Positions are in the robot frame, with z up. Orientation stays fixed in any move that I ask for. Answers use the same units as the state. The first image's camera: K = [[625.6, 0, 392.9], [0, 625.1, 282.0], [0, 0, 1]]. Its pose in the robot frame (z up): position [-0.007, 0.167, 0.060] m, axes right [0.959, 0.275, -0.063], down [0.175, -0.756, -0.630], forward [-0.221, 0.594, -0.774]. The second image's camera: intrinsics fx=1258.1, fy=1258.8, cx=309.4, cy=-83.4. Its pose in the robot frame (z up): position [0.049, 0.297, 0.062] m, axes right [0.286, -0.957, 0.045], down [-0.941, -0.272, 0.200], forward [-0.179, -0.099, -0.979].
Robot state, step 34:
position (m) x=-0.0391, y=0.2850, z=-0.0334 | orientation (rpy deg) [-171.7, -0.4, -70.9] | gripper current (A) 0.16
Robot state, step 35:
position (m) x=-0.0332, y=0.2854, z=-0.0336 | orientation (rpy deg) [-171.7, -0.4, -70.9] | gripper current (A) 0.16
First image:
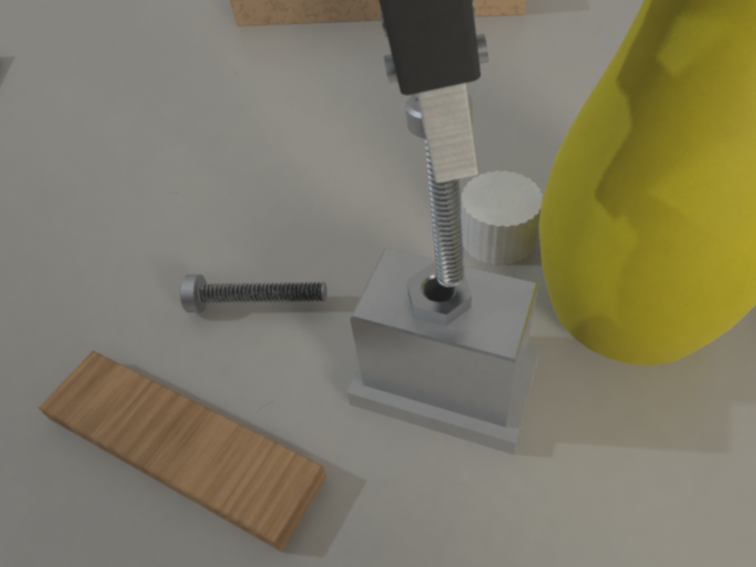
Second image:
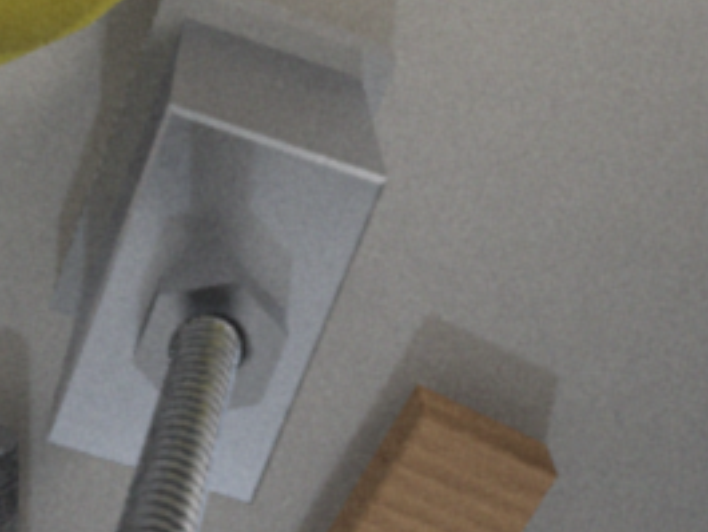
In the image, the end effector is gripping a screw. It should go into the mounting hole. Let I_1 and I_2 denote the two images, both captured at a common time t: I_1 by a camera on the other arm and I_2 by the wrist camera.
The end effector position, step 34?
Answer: x=-0.0391, y=0.2850, z=-0.0334
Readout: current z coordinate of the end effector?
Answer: -0.0336 m
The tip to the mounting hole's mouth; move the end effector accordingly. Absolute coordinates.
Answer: x=-0.0365, y=0.2845, z=-0.0379
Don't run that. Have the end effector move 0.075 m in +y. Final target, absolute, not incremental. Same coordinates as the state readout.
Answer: x=-0.0332, y=0.3604, z=-0.0336
